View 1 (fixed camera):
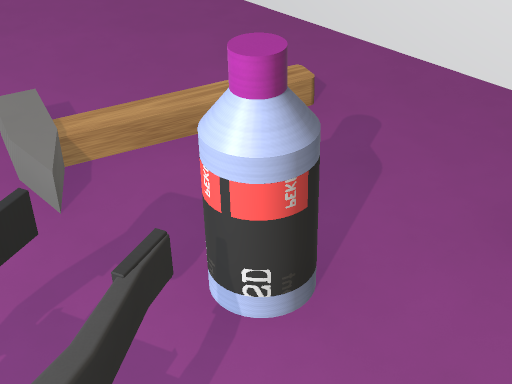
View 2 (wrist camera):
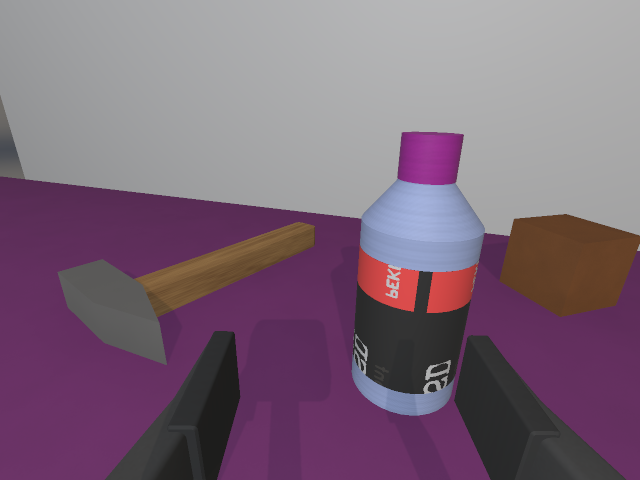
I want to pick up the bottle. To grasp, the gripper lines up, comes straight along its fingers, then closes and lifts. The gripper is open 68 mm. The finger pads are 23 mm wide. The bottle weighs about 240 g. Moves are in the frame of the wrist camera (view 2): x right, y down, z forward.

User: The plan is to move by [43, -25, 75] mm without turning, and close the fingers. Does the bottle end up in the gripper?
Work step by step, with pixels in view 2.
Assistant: Open fingertips: [353, 264] and [481, 267]
Their height above the table: 76 mm
Way in: clear.
The fingers overlap it by 27 mm from their tips.
Width at the pads: 59 mm
Once gripped, the pads press on it about 10° from head-on.
Weight: about 240 g
Center of mass: [411, 290]
The pads can hold that.
Answer: Yes.

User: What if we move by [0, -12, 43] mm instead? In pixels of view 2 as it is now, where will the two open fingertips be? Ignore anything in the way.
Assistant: [262, 300] and [418, 302]

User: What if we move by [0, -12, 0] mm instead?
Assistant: [238, 327] and [459, 331]
